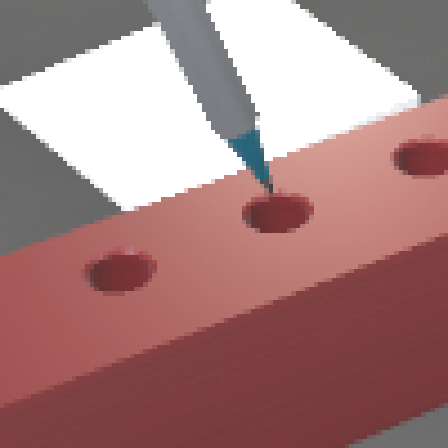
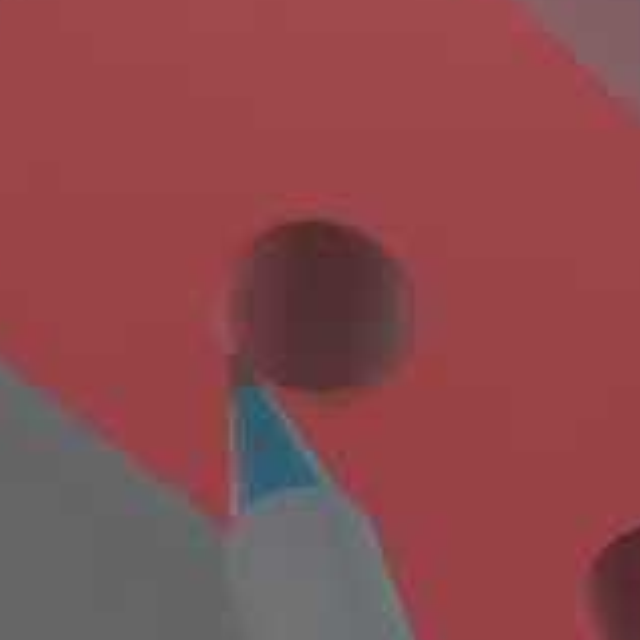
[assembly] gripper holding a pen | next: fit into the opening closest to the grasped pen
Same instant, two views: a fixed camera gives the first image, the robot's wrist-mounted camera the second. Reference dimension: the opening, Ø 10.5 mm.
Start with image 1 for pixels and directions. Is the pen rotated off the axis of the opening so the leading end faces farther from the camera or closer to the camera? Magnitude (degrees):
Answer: 8 degrees farther
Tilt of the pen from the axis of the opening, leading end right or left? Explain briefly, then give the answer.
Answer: Leading end at (271, 192)
30 mm back along its center line: (208, 68)
If it were straight, that would be at (256, 44)
The difference has a component of 49.6 px left
At about 6.3 px/mm, that's 49.6 / 6.3 = 7.9 mm
Its rear end leans asin(7.9 / 30) = 15° that way, so its leading end points right
Answer: right
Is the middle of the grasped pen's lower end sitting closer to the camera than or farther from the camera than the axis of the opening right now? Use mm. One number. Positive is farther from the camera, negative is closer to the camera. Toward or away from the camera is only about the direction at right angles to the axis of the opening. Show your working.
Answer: Image 1: leading end at (271, 192), opening at (277, 212)
Image 2: leading end at (235, 359), opening at (313, 313)
Let g be the gap along the axis, d the offset away from image 1's camera, and s the offset to the right in image 1
s ≈ -0.6 mm
In image 1 it looks 3.4 mm out along the axis: 0.8 g + 0.6 d = 3.4
In image 2 it looks -4.3 mm across the axis (right is positive): -0.87 d - 0.49 s = -4.3
Solving: g = 0.3 mm, d = 5.3 mm
Answer: +5.3
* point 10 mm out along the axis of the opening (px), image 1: (272, 164)
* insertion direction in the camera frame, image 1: [-0.04, 0.78, 0.63]
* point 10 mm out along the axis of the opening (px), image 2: (309, 386)
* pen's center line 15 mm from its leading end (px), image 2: (288, 517)
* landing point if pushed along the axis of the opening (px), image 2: (235, 357)
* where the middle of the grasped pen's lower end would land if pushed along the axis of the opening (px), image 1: (271, 194)
